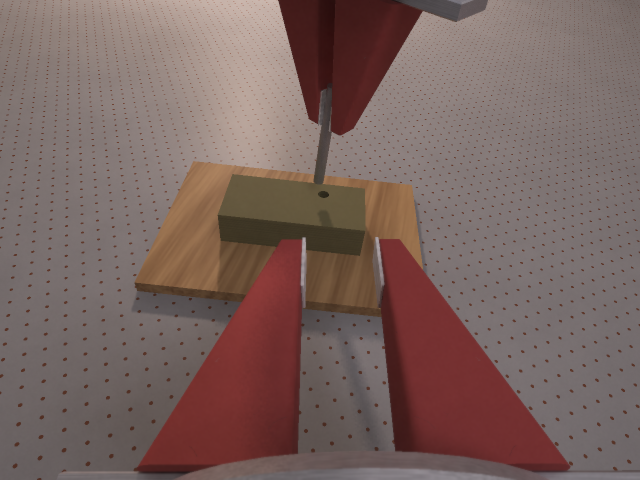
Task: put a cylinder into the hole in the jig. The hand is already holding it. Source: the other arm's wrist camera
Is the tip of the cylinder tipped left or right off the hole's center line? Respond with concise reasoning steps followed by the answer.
Tip at [318, 181]
50 mm back along its center line: [331, 99]
If it were straight, that would be at [326, 97]
The difference has a component of 4.7 px right
At about 2.1 px/mm, that's 4.7 / 2.1 = 2.2 mm
Its top leans asin(2.2 / 50) = 3° that way, so its tip points left
Answer: Left
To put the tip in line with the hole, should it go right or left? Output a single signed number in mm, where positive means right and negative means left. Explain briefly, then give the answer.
Tip at [318, 181], hole at [323, 194]
Gap along the axis ≈ 8.9 mm
Pushed straight in, it lands at [317, 193]
Its miss has a component of 6.3 px left
Scale that way ≈ 1.75 px/mm
Offset = 6.3 / 1.75 = 3.6 mm
Answer: 3.6
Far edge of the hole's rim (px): [323, 191]
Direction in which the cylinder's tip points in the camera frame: [-0.12, 0.68, 0.72]
